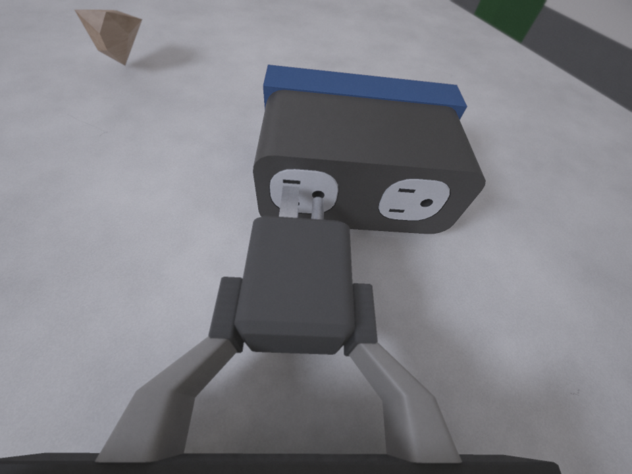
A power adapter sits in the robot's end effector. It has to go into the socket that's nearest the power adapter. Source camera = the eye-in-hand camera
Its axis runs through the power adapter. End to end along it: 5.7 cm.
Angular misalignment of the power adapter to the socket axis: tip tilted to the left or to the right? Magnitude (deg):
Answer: 0°
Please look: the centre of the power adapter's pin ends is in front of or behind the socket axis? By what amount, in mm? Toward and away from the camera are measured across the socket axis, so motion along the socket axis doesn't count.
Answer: 0.0 mm
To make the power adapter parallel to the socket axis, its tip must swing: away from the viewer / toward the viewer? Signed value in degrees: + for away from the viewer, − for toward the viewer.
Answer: 0
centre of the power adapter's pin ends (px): (303, 199)
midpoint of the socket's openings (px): (304, 194)
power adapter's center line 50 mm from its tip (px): (295, 320)
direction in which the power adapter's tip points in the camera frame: [0.01, -0.84, 0.54]
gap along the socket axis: 2.8 mm
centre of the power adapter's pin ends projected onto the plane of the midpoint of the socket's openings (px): (304, 194)
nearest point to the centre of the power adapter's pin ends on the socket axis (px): (303, 199)
